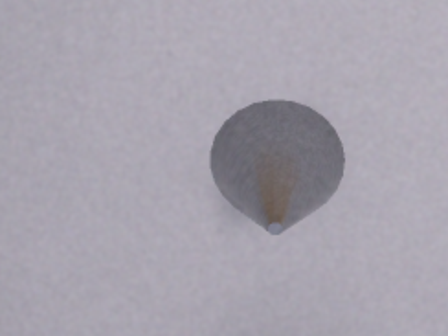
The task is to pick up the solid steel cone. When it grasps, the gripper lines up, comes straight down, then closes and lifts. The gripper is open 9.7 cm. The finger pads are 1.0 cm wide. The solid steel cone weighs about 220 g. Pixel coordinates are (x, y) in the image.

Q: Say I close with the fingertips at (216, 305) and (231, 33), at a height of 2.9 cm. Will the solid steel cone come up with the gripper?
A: No.
